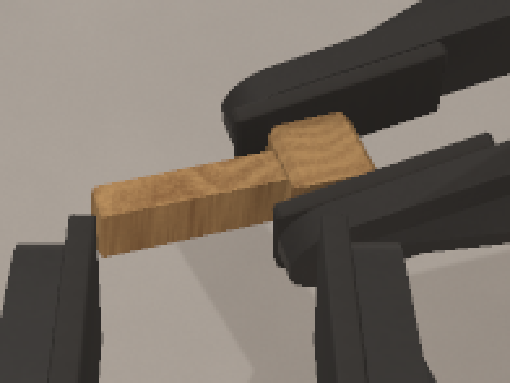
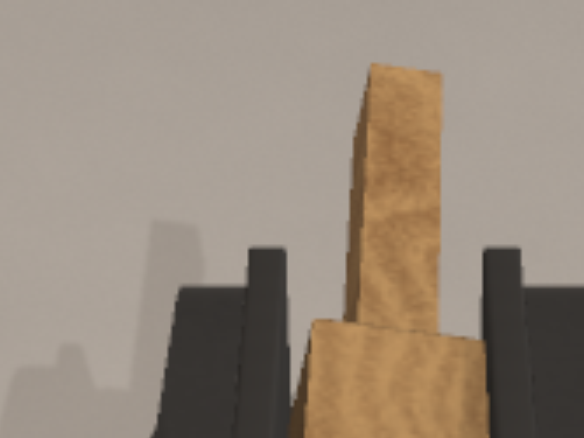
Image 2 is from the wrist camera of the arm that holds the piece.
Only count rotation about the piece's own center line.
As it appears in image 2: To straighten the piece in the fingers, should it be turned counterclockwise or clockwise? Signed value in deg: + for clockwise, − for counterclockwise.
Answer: -9.7
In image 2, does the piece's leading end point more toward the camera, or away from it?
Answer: away
